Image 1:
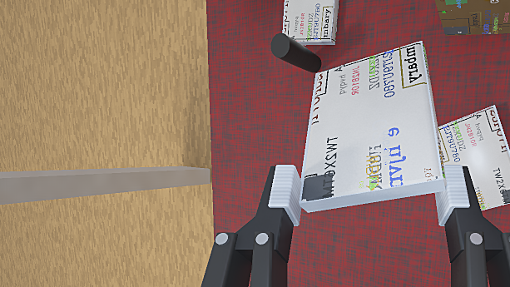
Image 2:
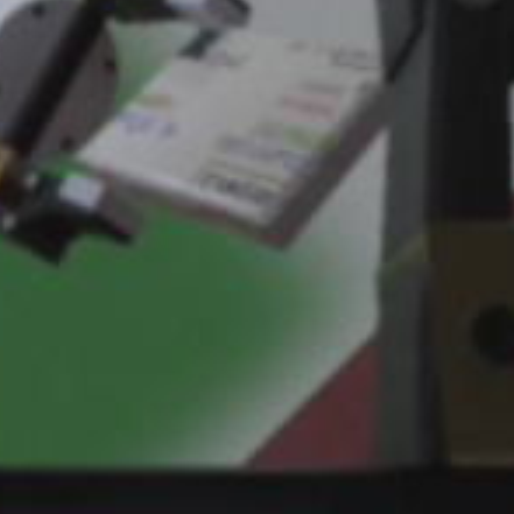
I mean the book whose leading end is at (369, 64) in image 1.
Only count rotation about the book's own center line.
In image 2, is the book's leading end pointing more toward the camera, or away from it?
toward

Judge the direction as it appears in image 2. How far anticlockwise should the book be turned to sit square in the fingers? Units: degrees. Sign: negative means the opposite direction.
19
